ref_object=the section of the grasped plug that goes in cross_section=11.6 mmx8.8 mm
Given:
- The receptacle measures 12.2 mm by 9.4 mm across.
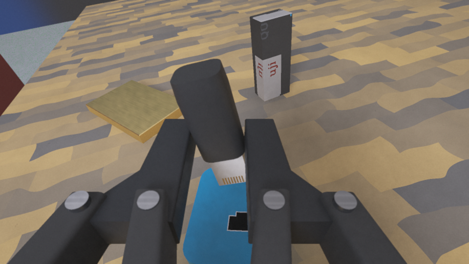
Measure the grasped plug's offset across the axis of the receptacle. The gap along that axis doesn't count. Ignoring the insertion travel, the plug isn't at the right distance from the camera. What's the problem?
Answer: It's too close to the camera.

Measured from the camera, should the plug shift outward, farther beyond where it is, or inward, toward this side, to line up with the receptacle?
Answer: Outward

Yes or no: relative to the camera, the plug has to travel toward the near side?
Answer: No

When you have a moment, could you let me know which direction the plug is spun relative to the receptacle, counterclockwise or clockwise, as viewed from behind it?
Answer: Counterclockwise

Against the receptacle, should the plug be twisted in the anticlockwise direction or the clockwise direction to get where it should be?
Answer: clockwise

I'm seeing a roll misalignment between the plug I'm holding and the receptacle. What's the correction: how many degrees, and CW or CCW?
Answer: 6° CW

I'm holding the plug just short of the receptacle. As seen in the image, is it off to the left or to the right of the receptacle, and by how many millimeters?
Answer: To the right, 1.0 mm

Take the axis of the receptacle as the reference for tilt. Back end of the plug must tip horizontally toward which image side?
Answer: Right

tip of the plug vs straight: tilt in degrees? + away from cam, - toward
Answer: -2°

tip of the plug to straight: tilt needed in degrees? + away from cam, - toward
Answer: +2°

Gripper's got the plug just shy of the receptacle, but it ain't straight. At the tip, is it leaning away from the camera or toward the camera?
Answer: Toward
